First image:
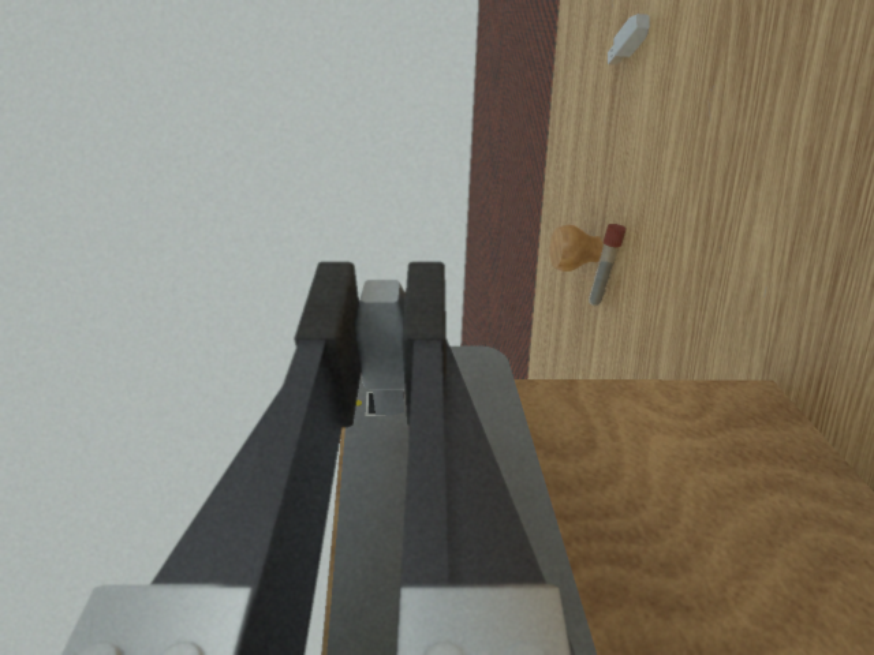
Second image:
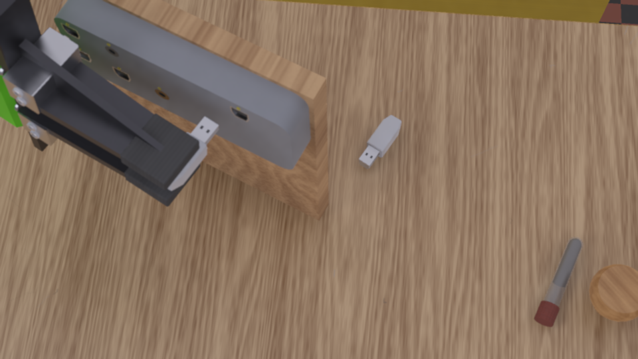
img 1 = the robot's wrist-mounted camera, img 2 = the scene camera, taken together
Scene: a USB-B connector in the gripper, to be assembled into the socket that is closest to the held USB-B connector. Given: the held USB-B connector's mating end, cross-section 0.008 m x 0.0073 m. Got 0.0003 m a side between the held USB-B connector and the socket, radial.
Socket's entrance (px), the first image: (382,403)
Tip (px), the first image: (391,404)
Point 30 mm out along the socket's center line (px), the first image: (383,319)
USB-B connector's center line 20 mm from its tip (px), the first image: (386,348)
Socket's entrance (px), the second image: (239,114)
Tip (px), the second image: (212,124)
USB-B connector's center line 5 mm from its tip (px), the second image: (205,131)
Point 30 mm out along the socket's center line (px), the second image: (206,166)
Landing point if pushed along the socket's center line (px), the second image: (222,107)
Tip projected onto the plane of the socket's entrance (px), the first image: (390,429)

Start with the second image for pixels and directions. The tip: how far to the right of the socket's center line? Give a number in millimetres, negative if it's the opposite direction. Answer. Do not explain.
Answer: -8.6

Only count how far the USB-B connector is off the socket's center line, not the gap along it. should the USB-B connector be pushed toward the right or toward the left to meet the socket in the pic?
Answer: toward the right

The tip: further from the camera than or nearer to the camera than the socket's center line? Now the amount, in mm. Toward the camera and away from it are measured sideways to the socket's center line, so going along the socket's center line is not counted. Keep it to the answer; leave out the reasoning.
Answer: 5.4 mm further

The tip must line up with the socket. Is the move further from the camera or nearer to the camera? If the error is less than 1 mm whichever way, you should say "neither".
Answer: Nearer

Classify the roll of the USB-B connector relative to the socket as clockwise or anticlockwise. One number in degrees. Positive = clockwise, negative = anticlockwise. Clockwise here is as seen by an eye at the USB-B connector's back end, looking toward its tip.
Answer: 5

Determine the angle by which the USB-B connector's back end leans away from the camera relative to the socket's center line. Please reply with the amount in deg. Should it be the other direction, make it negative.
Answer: -3

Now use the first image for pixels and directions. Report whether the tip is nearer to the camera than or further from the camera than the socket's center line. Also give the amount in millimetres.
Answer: 9.8 mm nearer

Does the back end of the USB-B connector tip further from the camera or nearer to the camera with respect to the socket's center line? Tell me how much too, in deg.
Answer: 4° nearer

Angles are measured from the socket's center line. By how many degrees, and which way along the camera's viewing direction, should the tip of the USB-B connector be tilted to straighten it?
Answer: 4° toward the camera
